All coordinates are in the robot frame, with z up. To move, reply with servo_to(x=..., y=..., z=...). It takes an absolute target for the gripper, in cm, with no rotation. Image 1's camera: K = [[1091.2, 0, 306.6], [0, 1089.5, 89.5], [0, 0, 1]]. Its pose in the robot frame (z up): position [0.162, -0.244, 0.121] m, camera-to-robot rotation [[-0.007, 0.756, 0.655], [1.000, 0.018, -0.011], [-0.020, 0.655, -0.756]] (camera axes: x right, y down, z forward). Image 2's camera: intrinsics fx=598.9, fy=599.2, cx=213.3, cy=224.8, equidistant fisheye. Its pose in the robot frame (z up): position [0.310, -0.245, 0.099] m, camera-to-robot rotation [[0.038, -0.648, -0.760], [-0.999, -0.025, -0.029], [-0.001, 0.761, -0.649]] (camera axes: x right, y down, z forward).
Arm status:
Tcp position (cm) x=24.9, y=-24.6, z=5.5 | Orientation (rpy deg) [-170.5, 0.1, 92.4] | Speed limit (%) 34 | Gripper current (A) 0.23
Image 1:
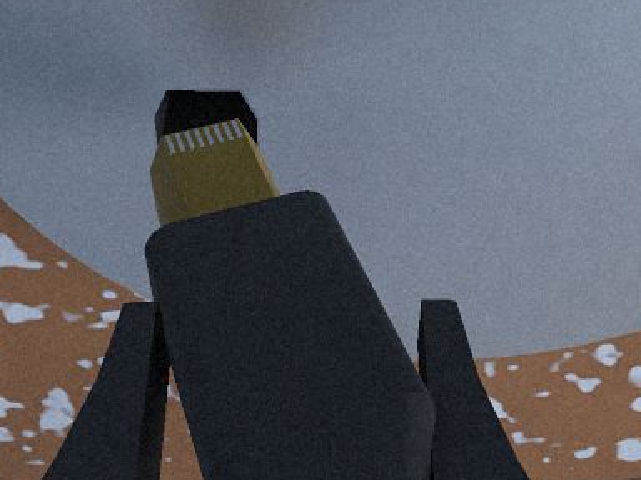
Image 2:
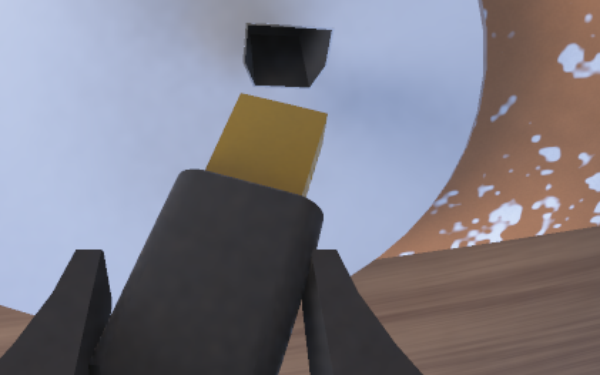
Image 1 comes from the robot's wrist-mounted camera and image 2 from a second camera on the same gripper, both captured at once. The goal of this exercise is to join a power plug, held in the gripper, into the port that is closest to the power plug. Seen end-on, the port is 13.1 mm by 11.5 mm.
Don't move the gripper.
servo_to(x=24.9, y=-24.6, z=5.5)
